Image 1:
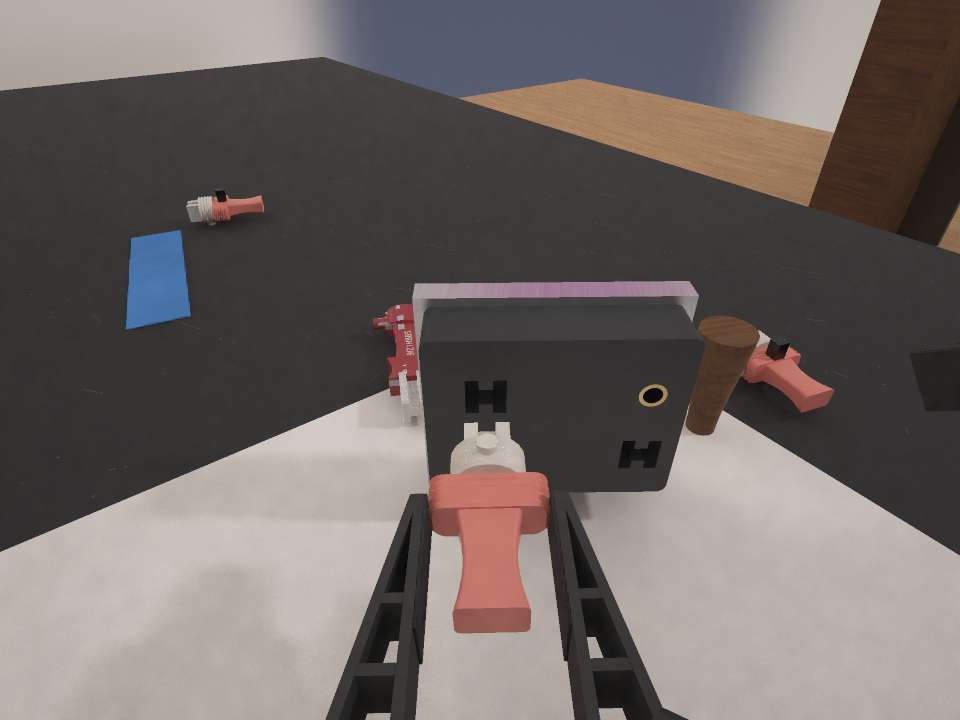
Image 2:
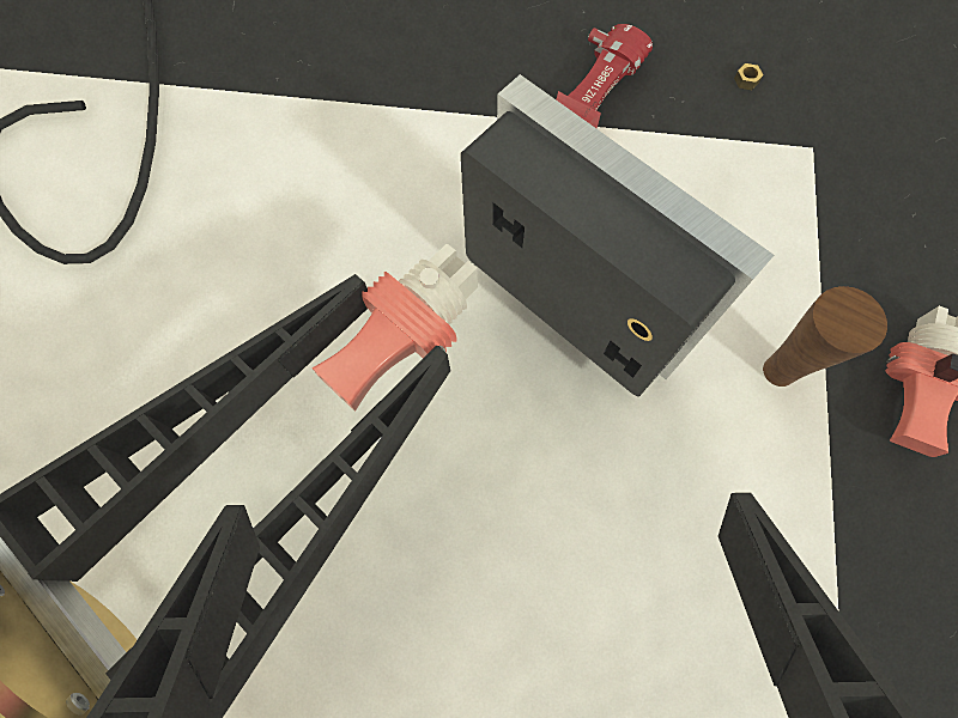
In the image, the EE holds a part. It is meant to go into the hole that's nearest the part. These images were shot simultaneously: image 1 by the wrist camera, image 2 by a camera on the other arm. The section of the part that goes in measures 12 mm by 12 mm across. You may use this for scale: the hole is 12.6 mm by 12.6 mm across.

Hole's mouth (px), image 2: [508, 225]
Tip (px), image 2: [463, 265]
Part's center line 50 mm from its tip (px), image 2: [339, 384]
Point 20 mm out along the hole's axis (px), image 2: [463, 269]
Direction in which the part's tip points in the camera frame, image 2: [0.68, -0.69, 0.24]
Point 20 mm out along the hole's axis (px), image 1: [487, 443]
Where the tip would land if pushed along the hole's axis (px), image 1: [485, 391]
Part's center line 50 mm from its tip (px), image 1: [491, 610]

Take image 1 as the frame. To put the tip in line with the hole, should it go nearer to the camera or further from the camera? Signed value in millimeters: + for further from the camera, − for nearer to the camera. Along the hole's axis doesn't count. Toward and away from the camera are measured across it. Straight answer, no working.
+2.1

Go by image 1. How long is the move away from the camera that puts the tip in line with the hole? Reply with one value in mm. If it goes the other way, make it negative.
+2.1
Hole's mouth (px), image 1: [485, 397]
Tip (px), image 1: [487, 437]
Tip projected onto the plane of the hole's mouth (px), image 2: [508, 222]
